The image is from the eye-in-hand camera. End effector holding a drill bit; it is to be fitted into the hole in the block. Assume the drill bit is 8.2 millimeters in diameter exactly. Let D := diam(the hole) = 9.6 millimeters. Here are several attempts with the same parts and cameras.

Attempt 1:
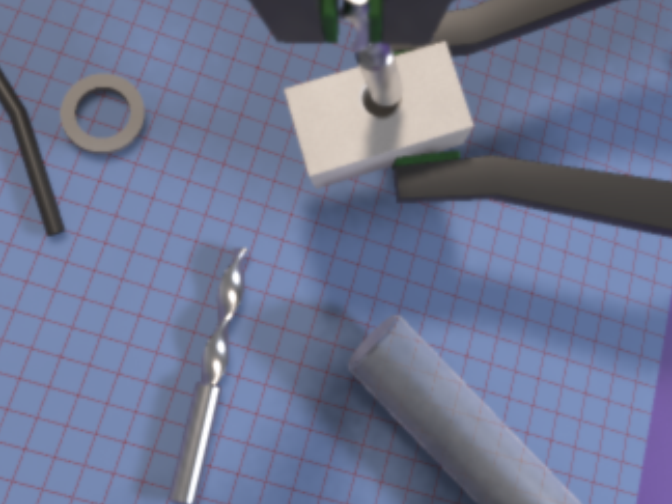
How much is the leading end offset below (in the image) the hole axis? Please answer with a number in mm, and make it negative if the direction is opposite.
-0.1
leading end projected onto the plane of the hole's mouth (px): (386, 97)

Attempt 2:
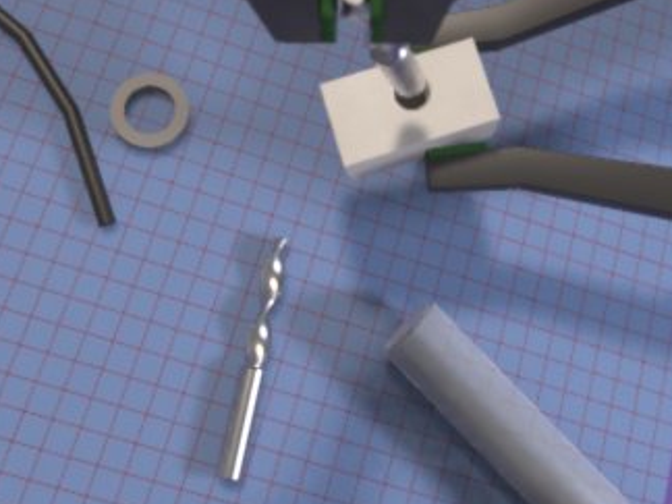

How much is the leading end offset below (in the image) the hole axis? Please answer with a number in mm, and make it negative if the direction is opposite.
1.8
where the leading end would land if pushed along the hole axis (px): (410, 98)

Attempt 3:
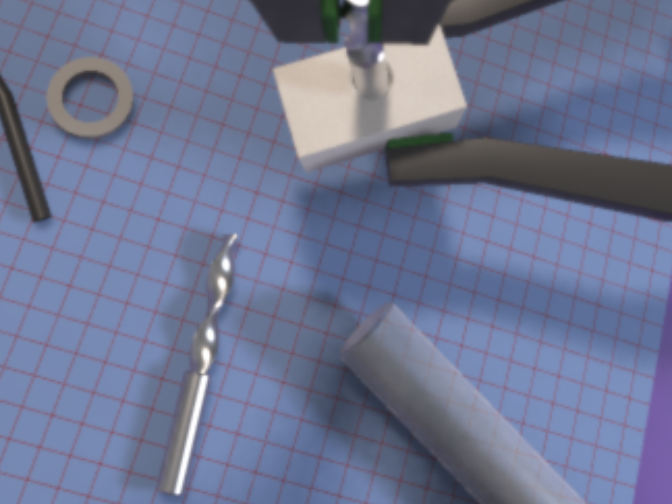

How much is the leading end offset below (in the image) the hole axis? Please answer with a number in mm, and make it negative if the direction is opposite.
2.2
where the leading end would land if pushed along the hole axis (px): (372, 86)

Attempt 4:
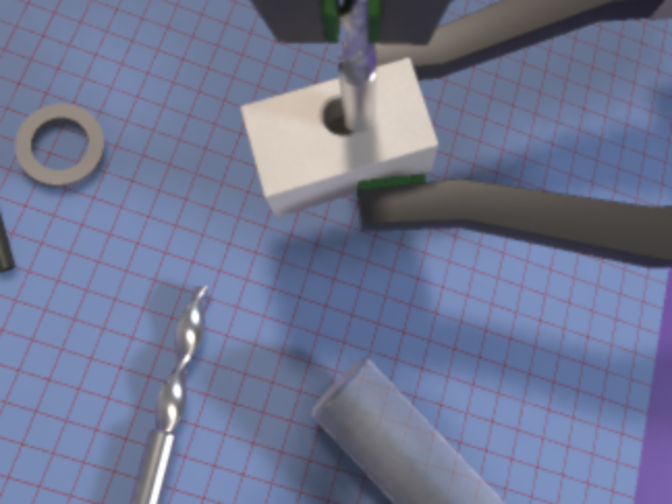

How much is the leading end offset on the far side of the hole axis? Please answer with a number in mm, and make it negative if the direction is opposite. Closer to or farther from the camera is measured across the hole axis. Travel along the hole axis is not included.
-1.0
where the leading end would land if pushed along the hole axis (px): (359, 118)

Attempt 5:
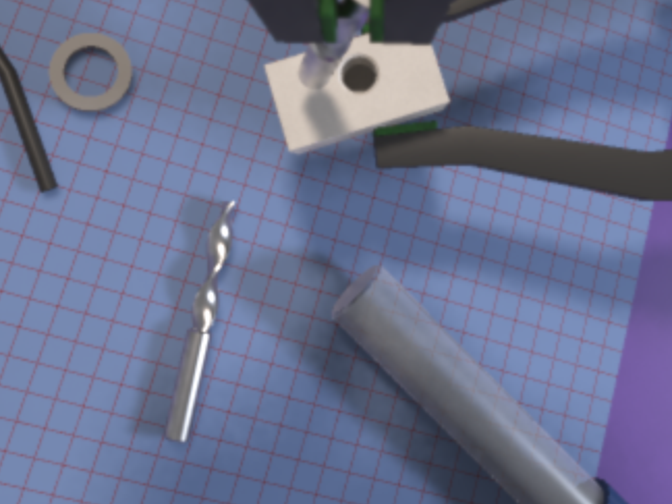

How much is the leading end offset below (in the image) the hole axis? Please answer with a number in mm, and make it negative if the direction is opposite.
1.4
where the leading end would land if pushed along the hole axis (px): (317, 79)

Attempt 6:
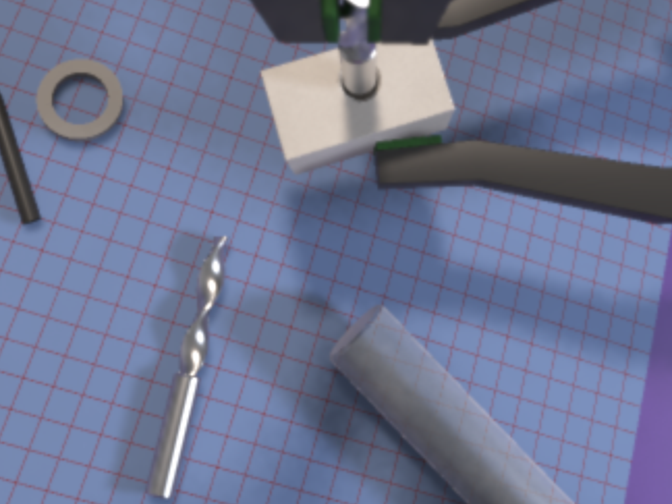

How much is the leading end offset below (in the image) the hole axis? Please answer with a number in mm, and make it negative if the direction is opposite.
0.0
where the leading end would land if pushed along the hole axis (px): (359, 80)

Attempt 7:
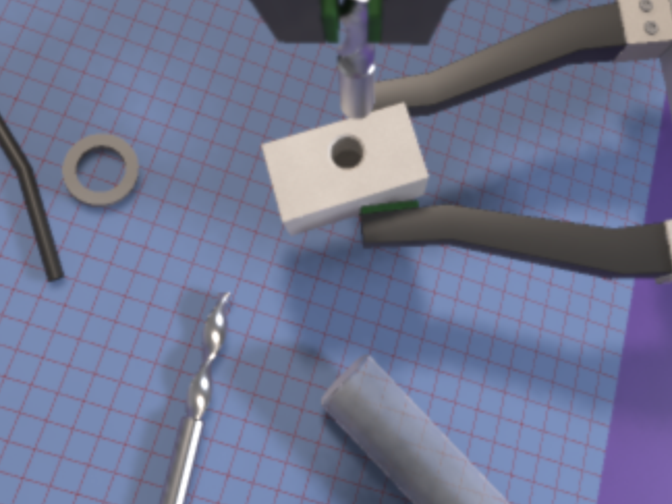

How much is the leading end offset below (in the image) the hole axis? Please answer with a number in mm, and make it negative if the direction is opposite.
-2.1
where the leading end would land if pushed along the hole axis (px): (359, 145)

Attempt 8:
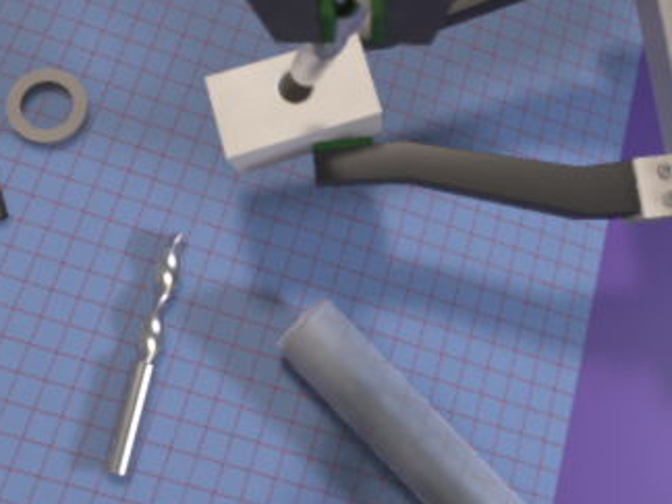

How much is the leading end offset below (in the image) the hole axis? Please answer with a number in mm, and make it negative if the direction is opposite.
2.1
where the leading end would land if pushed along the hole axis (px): (313, 93)
